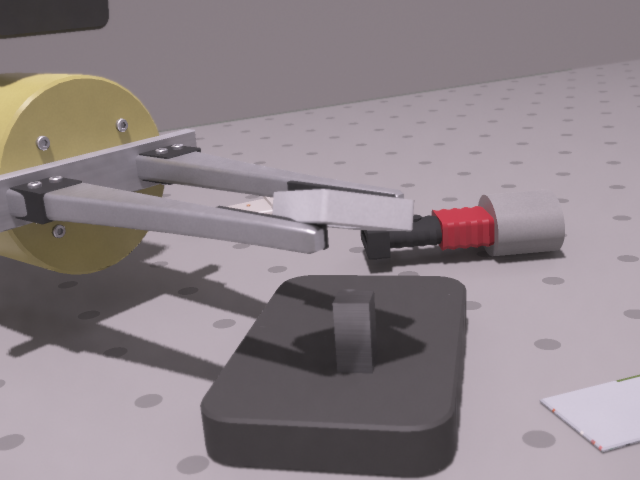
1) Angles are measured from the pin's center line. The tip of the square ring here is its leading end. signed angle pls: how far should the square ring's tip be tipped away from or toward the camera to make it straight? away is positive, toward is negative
+19°
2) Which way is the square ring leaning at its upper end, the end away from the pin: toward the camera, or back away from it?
Back away from it
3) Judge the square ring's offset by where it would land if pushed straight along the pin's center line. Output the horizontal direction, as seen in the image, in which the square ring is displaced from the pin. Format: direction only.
left
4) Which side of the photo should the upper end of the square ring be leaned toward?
The left.
